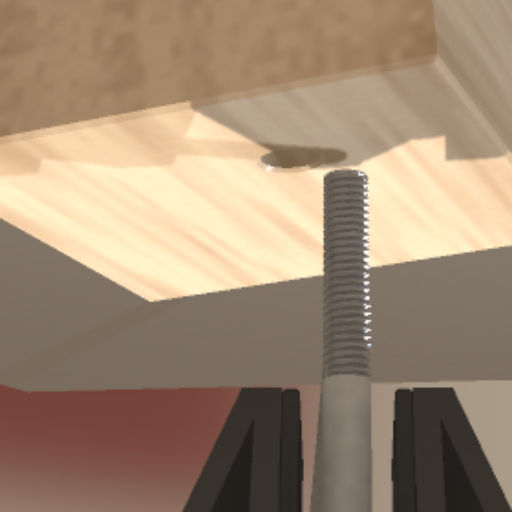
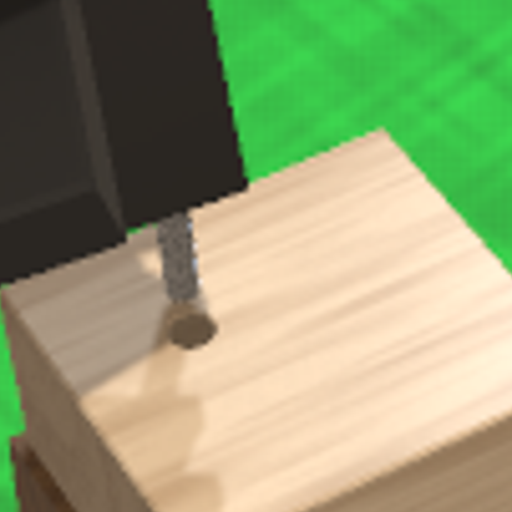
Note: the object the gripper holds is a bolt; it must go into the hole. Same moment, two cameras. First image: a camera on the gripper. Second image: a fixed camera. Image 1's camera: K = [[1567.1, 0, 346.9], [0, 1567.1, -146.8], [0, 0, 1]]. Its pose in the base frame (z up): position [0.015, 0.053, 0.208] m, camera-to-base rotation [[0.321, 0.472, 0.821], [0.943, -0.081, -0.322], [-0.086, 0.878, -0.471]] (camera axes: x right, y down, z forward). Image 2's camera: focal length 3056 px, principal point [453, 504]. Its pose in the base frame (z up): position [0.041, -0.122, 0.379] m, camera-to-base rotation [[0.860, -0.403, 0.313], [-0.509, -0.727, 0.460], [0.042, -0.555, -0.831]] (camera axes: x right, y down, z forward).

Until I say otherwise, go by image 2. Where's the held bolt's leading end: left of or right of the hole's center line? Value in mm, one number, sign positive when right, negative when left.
0
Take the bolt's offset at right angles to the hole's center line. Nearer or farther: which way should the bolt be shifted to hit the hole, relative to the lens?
Nearer
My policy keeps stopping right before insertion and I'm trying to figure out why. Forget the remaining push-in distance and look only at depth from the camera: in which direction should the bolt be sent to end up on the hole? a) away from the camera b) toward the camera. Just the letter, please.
b
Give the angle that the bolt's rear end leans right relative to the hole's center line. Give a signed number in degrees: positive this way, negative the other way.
0
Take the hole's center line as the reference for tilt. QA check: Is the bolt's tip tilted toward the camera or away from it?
The tip is tilted 3° away from the camera.
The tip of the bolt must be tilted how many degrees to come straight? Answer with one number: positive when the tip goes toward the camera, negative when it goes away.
+3°
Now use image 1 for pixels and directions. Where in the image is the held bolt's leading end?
[345, 176]
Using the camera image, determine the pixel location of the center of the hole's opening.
[290, 161]
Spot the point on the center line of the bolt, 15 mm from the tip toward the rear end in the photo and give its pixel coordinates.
[346, 419]
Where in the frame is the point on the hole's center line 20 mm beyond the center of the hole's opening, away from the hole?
[304, 489]
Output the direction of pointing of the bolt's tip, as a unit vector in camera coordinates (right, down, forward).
[0.00, -0.86, 0.52]
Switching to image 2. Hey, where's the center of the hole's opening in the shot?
[191, 329]
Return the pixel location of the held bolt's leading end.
[182, 289]
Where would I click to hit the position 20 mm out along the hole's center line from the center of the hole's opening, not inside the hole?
[165, 147]
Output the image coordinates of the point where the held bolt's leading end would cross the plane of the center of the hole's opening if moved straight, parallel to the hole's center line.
[184, 300]
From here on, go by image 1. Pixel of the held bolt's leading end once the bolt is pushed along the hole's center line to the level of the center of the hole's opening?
[344, 158]
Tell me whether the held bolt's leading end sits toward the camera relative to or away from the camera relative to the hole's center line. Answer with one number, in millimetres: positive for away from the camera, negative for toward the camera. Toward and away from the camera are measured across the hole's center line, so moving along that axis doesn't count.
0
